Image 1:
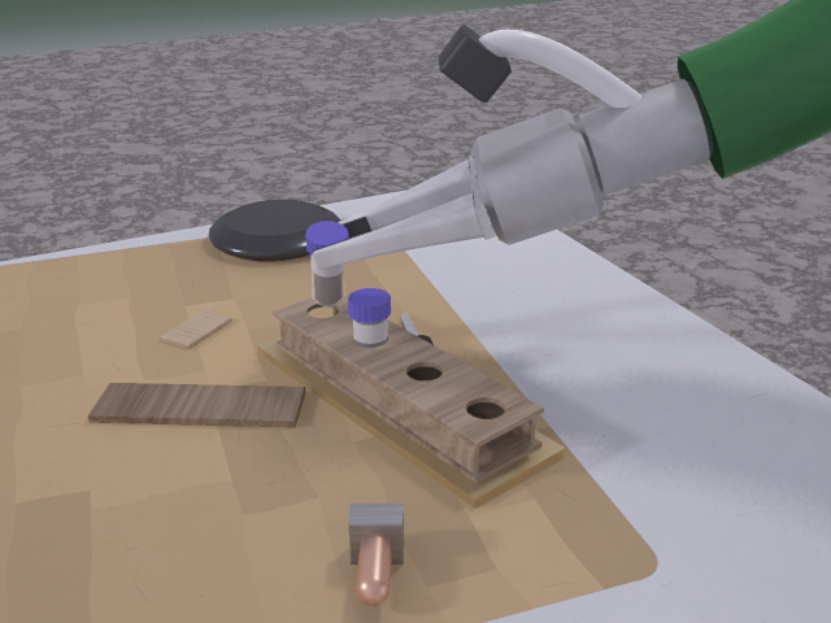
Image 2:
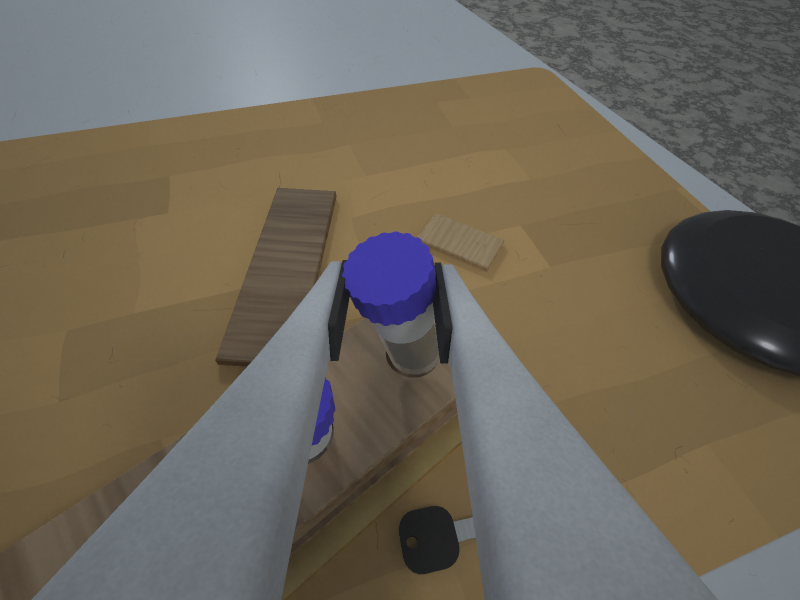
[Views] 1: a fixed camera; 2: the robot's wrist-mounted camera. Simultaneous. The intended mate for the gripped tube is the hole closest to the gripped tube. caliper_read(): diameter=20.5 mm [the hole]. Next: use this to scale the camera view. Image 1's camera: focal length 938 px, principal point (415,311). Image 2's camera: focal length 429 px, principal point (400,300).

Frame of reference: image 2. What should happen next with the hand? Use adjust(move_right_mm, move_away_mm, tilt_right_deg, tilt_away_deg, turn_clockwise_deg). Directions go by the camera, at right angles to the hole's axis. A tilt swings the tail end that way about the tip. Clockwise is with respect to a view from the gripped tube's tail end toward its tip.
adjust(-1.3, 3.4, 12, 5, 0)
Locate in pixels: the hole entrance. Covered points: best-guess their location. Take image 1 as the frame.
(323,310)
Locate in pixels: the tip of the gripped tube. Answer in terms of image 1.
(328,297)
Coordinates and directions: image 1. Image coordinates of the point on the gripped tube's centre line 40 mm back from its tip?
(327,245)
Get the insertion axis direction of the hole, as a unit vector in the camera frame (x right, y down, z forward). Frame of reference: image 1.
[0.01, 0.89, 0.46]
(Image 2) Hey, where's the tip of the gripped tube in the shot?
(416,350)
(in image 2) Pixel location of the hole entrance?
(412,353)
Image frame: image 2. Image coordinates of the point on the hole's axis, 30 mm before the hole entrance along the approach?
(417,306)
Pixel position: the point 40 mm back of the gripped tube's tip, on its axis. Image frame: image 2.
(393,285)
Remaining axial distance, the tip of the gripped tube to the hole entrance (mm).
8.4 mm
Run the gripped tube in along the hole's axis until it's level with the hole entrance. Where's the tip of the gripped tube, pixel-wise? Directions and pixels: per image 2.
(415,361)
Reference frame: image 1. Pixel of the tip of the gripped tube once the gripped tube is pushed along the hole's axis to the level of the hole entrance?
(329,309)
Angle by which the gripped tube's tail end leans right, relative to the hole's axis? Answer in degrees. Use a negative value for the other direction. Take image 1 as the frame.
1.7
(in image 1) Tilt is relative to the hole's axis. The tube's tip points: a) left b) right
a
